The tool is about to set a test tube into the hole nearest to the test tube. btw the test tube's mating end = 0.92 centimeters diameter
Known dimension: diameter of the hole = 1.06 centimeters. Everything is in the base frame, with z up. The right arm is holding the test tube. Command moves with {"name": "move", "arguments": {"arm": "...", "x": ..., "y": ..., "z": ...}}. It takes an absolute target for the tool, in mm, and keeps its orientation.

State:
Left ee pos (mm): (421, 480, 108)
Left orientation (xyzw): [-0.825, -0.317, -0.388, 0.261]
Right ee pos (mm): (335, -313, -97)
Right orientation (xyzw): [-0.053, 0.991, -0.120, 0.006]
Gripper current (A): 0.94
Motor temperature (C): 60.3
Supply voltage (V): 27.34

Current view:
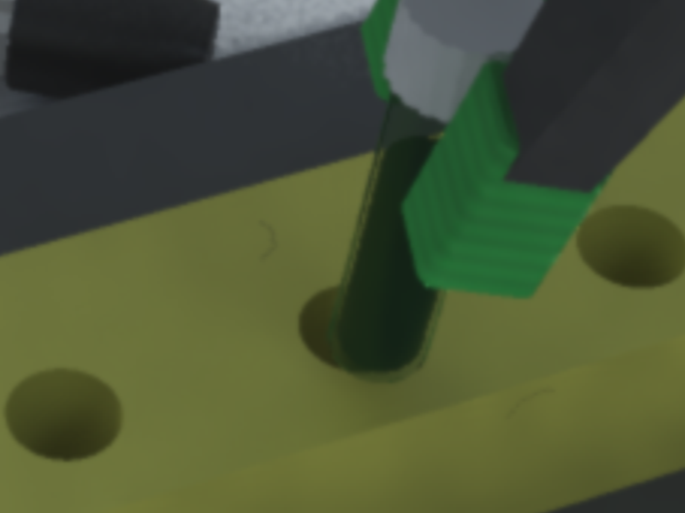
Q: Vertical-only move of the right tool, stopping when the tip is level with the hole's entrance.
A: {"name": "move", "arguments": {"arm": "right", "x": 335, "y": -313, "z": -100}}
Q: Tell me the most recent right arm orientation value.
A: [-0.053, 0.991, -0.120, 0.006]
